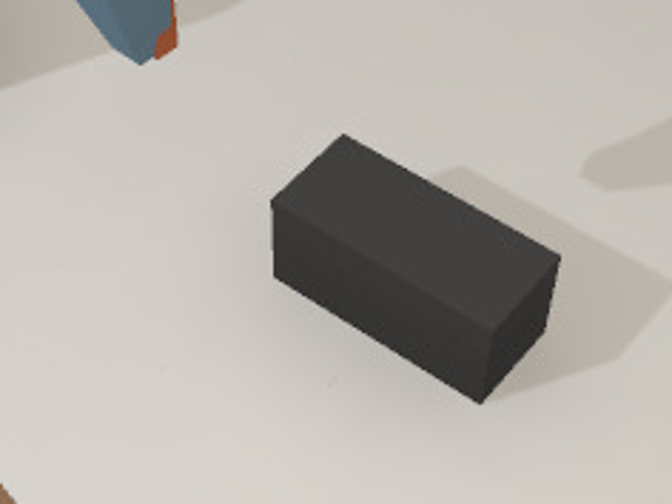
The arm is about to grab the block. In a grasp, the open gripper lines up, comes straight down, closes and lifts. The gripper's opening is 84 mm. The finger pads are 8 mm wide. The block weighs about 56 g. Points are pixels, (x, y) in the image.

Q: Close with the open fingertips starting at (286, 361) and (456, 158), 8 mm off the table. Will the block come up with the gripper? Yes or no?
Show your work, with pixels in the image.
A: Way in: clear.
The fingers overlap it by 23 mm from their tips.
Width at the pads: 30 mm
Once gripped, the pads press on it about 5° from head-on.
Weight: about 56 g
Center of mass: (410, 267), 13 mm horizontally from the middle of where it's gripped
The pads can hold that.
Answer: Yes
